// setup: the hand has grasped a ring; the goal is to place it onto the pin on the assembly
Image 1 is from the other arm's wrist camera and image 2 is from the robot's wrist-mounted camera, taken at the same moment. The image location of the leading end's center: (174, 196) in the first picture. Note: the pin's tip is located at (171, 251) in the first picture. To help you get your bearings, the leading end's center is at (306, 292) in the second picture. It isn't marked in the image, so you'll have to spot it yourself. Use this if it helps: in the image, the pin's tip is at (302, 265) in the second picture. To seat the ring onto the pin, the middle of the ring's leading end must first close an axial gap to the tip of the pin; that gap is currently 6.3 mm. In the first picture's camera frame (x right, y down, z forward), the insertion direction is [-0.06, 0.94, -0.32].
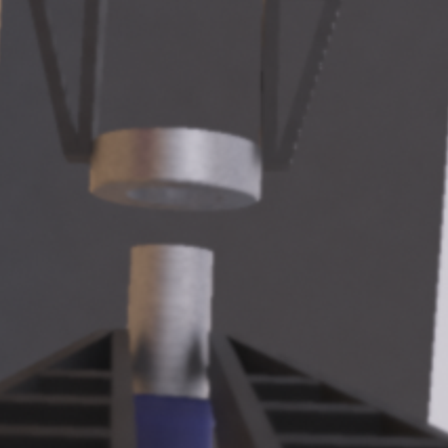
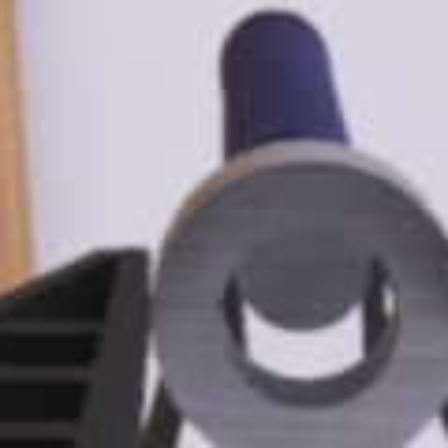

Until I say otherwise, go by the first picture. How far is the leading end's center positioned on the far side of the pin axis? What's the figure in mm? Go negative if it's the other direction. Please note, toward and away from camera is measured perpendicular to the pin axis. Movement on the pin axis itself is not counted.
0.0
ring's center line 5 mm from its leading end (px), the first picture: (176, 154)
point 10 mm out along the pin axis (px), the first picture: (175, 165)
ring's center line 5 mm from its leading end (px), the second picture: (309, 315)
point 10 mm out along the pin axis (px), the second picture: (308, 308)
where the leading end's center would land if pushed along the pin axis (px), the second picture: (302, 265)
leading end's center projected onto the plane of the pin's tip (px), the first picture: (171, 251)
